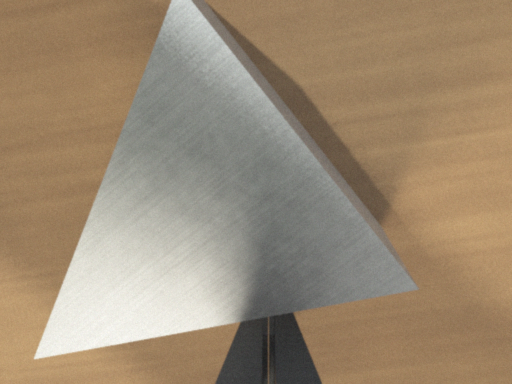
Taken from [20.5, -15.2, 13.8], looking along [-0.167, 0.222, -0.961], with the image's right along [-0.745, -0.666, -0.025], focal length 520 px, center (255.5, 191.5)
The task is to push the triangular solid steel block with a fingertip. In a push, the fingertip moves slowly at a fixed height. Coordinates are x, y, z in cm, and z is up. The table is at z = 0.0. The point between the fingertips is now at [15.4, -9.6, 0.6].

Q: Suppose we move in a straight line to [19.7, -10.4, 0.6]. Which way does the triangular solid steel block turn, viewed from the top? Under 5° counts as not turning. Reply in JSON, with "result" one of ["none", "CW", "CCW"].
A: {"result": "CW"}
